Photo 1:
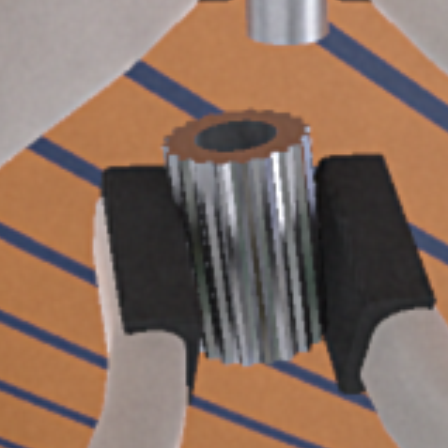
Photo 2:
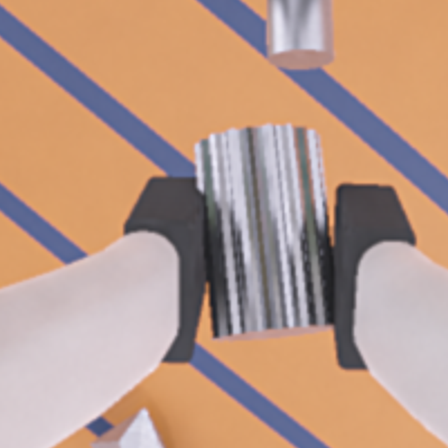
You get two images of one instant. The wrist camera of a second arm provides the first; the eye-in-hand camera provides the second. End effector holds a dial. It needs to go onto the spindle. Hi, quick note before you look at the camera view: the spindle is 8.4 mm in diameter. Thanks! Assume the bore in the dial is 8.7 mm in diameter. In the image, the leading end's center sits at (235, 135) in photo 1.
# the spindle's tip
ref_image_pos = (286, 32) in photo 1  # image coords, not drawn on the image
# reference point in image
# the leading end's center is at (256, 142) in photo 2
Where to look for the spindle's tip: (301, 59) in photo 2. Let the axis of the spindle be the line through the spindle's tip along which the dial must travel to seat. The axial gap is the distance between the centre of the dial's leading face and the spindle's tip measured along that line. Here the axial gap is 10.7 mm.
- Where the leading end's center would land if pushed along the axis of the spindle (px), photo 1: (233, 38)
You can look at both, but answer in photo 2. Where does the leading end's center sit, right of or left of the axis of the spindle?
Left
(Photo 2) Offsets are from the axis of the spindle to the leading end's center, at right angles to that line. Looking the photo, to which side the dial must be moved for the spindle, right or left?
Right
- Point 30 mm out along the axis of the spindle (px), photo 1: (290, 290)
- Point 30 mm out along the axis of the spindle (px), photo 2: (306, 299)
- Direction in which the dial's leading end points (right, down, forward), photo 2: [-0.10, -0.99, 0.13]
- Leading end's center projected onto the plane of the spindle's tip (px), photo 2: (255, 59)
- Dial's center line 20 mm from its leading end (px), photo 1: (256, 302)
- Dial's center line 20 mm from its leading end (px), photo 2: (273, 304)
